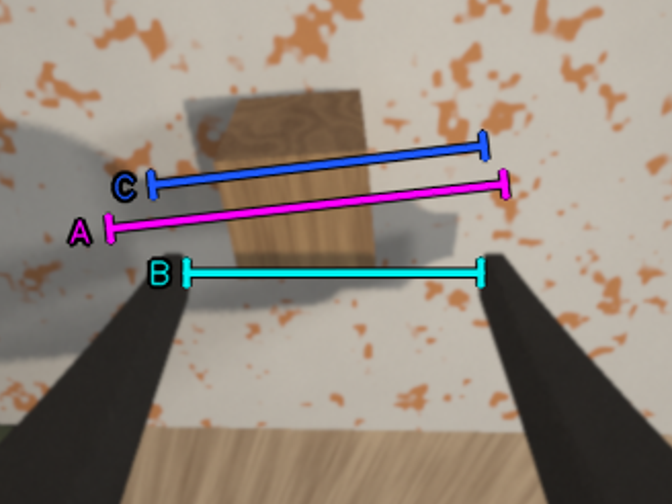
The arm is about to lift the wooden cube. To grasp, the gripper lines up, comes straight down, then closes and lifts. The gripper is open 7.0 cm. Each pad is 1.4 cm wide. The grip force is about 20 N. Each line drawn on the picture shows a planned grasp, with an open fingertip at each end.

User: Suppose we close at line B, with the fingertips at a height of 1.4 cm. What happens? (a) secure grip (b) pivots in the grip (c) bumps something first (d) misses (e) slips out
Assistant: d
